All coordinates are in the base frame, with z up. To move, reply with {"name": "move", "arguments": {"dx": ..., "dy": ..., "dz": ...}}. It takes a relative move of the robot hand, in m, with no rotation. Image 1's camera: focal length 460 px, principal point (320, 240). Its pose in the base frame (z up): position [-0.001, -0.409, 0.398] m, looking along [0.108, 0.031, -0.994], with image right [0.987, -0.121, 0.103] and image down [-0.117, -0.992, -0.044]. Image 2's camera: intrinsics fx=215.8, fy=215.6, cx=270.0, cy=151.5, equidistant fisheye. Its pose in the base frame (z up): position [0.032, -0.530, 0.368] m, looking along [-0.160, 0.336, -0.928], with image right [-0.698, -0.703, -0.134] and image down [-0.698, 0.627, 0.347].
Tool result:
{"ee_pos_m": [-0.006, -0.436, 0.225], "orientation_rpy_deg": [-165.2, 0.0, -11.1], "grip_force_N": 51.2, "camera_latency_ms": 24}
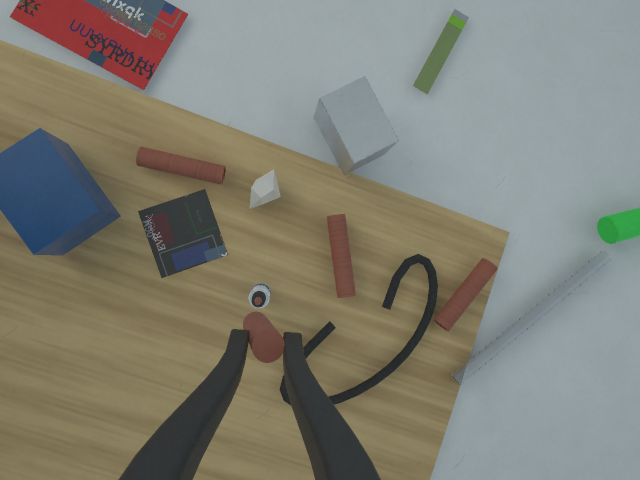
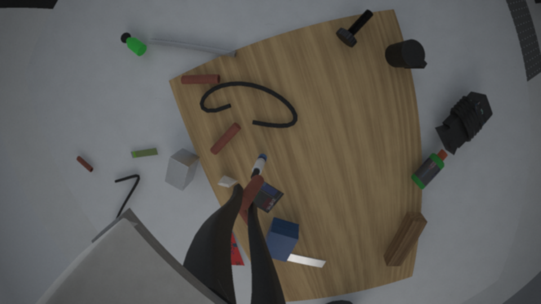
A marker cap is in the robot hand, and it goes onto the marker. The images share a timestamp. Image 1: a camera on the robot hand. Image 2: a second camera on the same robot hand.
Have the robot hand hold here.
{"name": "move", "arguments": {"dx": 0.000, "dy": 0.000, "dz": 0.000}}
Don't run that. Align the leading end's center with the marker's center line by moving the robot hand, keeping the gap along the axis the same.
{"name": "move", "arguments": {"dx": 0.002, "dy": 0.009, "dz": 0.000}}
